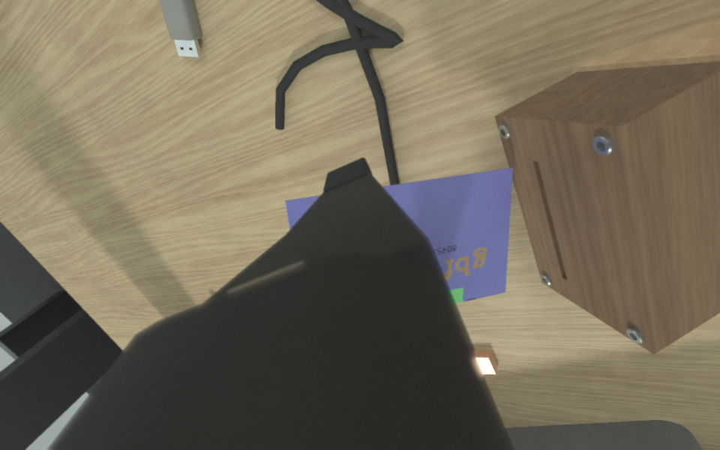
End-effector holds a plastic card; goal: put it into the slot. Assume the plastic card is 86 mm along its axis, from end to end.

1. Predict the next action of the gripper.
Swing the plastic card's back end 17° toward the bottom of the picture and 12° away from the viewer, pivoting on its tip. Shift the plastic card 5.2 mm toward the bottom of the picture and 5.2 mm toward the viewer. Then slide it straight in.
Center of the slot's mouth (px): [551, 224]
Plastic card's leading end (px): [508, 233]
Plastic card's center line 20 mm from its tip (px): [463, 242]
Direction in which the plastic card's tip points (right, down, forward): [0.96, -0.16, 0.21]
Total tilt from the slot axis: 20°
